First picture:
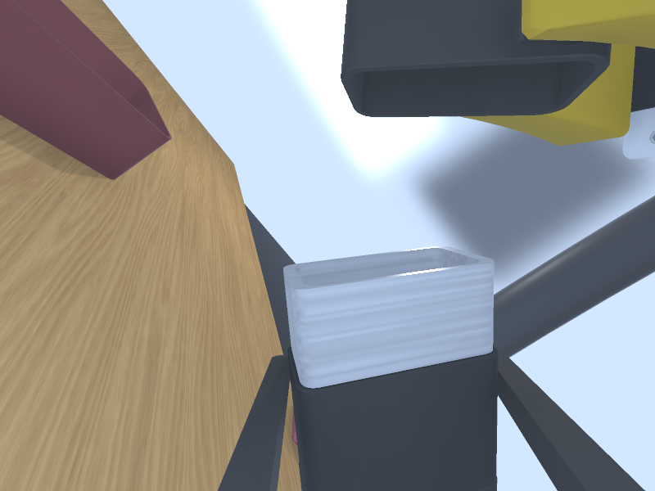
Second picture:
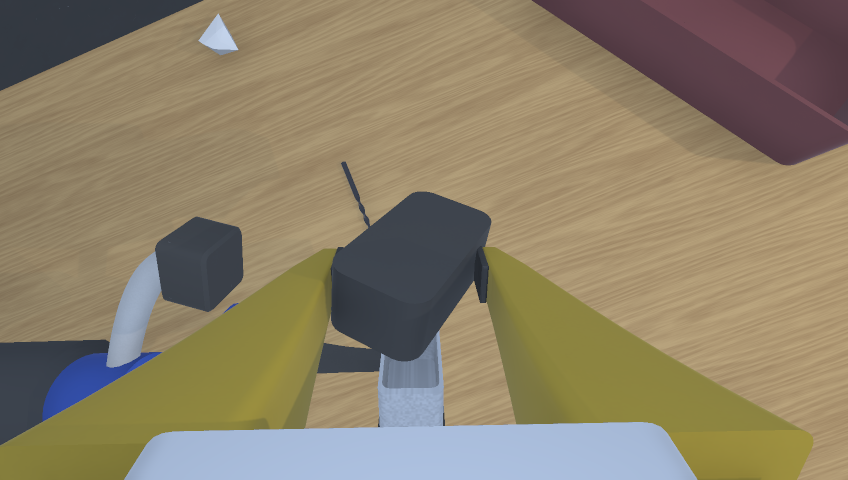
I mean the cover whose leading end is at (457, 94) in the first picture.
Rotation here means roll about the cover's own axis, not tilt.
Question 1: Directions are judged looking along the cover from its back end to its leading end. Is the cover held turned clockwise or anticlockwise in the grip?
clockwise
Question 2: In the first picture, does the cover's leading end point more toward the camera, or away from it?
toward
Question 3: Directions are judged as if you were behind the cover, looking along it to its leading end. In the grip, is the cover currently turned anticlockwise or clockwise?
clockwise
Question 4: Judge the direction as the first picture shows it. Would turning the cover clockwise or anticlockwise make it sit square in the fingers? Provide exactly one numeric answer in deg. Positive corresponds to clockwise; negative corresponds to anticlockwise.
29
